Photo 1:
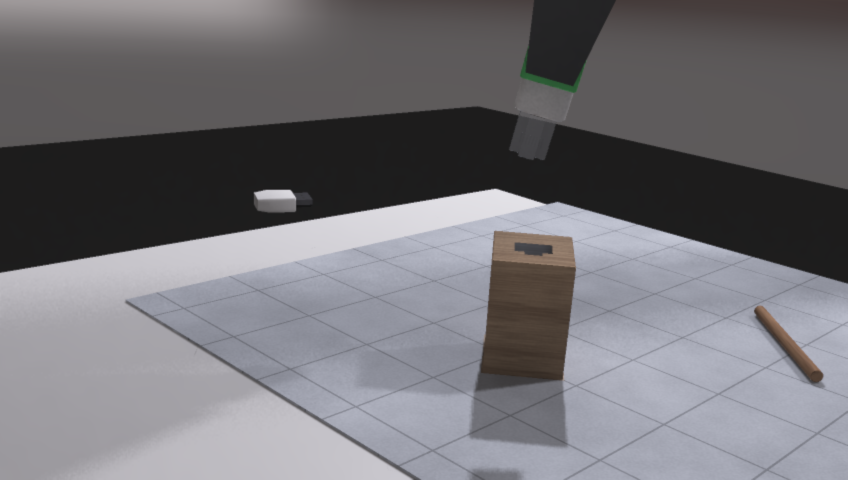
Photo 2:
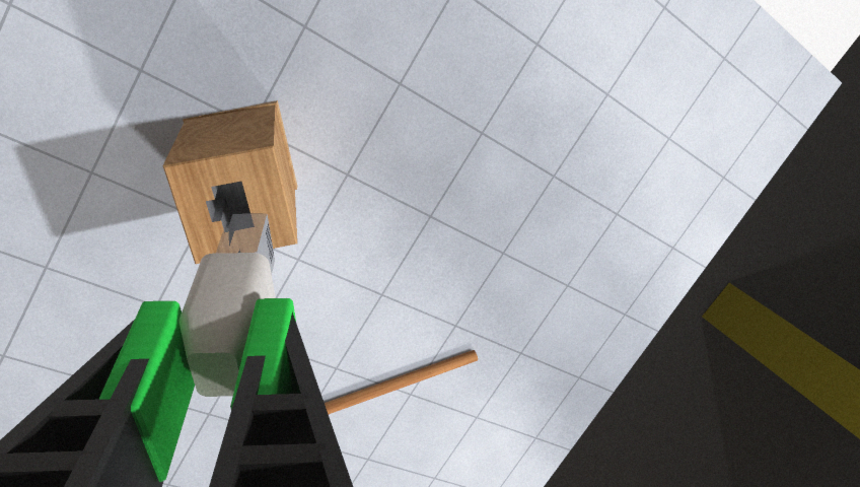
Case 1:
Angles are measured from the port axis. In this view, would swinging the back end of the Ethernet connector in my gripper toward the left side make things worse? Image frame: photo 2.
Yes
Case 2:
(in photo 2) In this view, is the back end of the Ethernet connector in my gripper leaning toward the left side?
Yes
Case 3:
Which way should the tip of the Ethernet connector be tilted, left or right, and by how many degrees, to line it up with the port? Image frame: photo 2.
Left, 6 degrees
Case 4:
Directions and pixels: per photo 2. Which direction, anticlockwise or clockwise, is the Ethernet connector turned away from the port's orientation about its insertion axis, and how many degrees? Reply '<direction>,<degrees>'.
clockwise,6
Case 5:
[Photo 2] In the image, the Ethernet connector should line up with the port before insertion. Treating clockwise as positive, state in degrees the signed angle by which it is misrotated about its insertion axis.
+6°
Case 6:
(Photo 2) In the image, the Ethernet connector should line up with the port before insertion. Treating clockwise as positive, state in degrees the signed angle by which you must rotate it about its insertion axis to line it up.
-6°
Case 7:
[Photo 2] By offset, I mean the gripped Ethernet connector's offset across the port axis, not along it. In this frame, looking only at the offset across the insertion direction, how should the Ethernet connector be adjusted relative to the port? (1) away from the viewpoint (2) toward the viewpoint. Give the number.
1
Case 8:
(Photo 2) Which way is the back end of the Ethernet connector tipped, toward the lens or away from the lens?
Away from the lens
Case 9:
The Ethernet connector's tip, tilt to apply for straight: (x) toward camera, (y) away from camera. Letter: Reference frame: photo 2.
y
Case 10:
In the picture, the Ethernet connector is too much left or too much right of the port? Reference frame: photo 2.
Too much right
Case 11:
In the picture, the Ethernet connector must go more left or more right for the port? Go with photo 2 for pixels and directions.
More left
